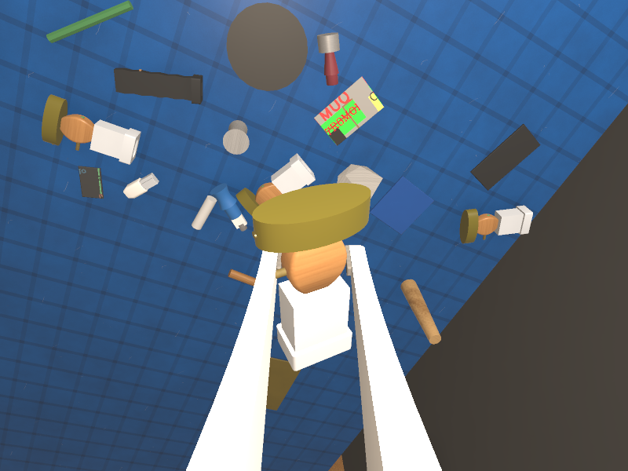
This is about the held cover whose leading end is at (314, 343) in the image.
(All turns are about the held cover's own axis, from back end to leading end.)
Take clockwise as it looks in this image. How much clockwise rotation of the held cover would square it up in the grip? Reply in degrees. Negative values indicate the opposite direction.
25.8

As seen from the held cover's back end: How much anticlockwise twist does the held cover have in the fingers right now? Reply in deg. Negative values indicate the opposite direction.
25.8
